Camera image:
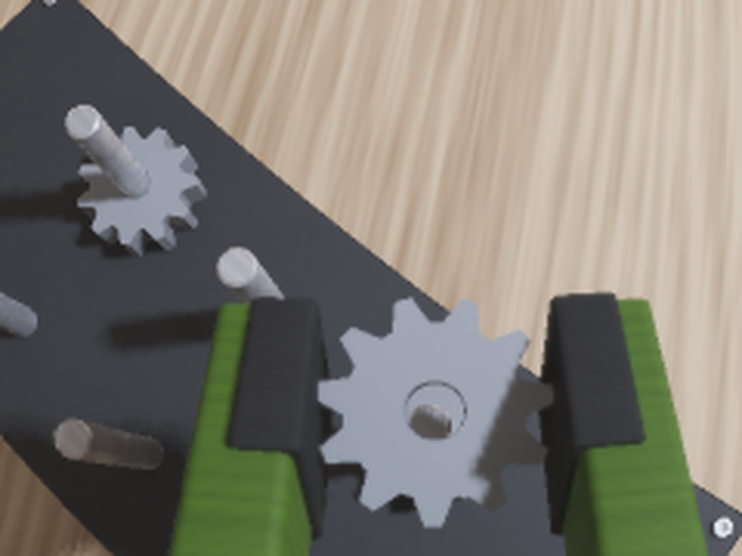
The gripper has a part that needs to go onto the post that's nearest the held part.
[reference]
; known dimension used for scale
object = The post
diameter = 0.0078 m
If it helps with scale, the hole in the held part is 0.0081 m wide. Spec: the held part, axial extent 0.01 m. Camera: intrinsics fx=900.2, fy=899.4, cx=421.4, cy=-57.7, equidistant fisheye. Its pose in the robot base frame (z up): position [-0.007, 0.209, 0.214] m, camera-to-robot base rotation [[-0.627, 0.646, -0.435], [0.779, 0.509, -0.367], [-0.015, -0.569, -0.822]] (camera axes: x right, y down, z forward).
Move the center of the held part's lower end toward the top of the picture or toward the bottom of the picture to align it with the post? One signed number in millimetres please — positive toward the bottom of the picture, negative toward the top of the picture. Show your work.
Lower end at (435, 412), post at (429, 425)
Gap along the axis ≈ 32.5 mm
Pushed straight on, it lands at (435, 427)
Its miss has a component of 2.0 px toward the bottom of the picture
Scale that way ≈ 5.49 px/mm
Offset = 2.0 / 5.49 = 0.4 mm
Final answer: -0.4

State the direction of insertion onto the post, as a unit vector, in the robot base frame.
[0.00, 0.00, -1.00]

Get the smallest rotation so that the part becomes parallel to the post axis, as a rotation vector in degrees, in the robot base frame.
[2, -3, 0]

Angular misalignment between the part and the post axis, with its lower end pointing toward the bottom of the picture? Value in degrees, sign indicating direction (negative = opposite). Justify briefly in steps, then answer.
Lower end at (435, 412)
10 mm back along its center line: (434, 410)
If it were straight, that would be at (435, 405)
The difference has a component of 4.9 px toward the bottom of the picture
At about 7.41 px/mm, that's 4.9 / 7.41 = 0.7 mm
Its upper end leans asin(0.7 / 10) = 4° that way, so its lower end points toward the top of the picture
Final answer: -4

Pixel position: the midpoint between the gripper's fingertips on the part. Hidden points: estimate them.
(434, 355)

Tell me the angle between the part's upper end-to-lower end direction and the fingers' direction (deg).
57 deg

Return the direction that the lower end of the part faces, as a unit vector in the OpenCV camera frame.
[0.02, 0.51, 0.86]

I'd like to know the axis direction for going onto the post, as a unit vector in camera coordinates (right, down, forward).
[0.02, 0.57, 0.82]

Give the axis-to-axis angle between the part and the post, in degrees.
4 deg
